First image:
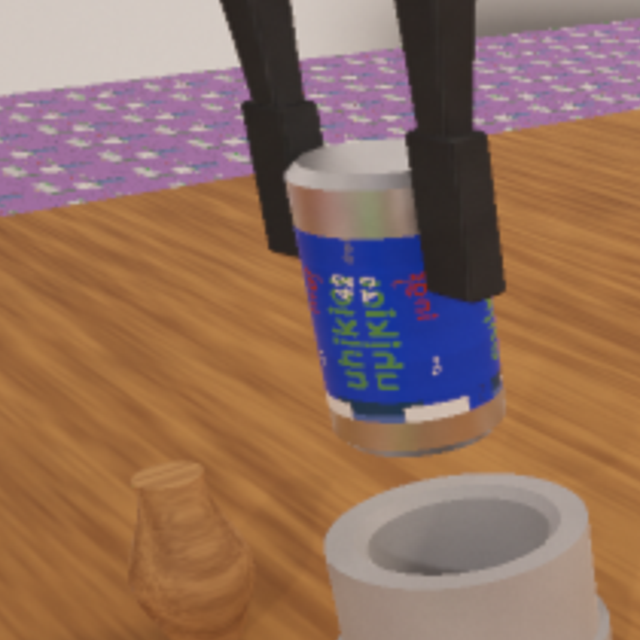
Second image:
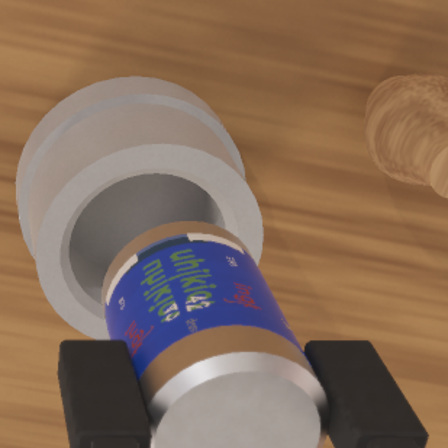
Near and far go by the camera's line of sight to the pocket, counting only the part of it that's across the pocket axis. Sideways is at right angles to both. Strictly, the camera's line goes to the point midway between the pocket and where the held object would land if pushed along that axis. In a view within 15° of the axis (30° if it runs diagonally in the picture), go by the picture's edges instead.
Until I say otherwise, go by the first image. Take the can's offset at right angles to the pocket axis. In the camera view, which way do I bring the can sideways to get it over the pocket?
To the right
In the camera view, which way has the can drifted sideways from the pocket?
To the left
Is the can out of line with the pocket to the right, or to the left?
left
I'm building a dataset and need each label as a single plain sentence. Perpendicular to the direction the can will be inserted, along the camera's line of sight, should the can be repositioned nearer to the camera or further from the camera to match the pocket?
It should be repositioned further from the camera.
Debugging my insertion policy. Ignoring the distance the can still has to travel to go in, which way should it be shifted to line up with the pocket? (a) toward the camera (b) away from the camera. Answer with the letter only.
b
